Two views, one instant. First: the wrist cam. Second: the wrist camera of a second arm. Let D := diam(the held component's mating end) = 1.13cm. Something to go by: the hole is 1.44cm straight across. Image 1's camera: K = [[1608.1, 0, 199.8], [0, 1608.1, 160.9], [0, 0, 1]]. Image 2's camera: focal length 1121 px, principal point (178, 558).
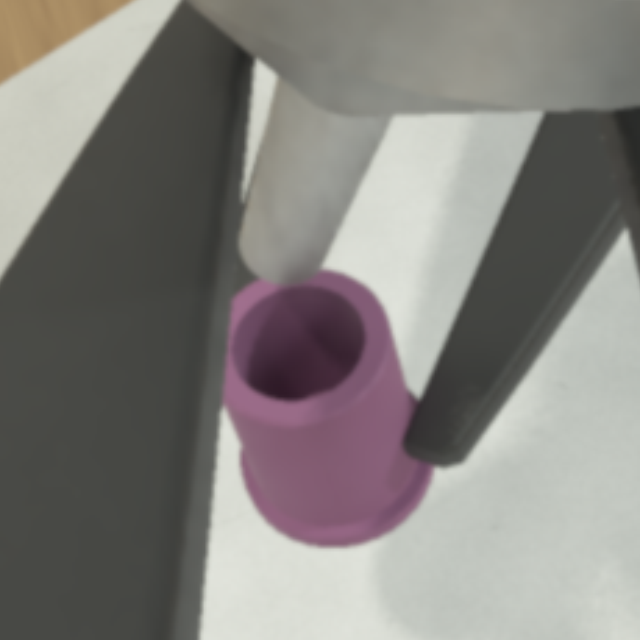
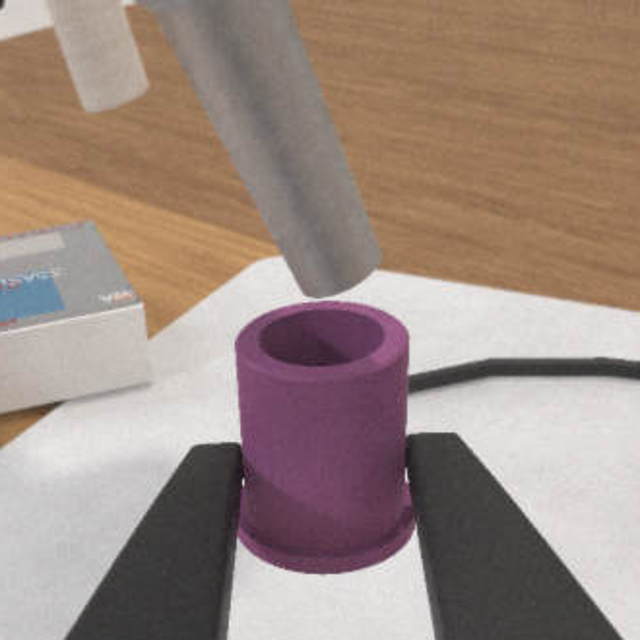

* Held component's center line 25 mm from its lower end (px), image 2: (239, 45)
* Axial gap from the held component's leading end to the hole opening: 9.8 mm
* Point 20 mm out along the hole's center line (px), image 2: (318, 158)
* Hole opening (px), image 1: (297, 342)
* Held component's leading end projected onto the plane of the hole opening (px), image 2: (341, 355)

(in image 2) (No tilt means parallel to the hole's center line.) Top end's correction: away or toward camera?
away

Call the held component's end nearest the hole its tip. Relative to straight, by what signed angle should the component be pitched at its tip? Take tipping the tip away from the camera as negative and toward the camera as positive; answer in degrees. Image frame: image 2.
+5°
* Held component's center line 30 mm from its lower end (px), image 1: (343, 72)
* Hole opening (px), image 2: (321, 336)
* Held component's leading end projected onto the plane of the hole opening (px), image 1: (300, 299)
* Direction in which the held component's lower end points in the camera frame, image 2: [0.45, 0.68, 0.58]
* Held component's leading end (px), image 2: (340, 271)
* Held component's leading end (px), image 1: (283, 246)

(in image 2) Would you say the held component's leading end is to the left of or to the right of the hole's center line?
Right
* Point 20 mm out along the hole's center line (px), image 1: (258, 230)

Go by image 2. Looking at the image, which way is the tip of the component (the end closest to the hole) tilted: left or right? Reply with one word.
right

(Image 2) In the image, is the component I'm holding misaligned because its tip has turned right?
Yes

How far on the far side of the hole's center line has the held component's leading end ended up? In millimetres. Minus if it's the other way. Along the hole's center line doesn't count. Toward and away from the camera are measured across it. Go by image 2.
-4.9

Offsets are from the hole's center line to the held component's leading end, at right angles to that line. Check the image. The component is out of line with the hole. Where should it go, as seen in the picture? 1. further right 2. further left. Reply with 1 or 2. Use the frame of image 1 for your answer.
2
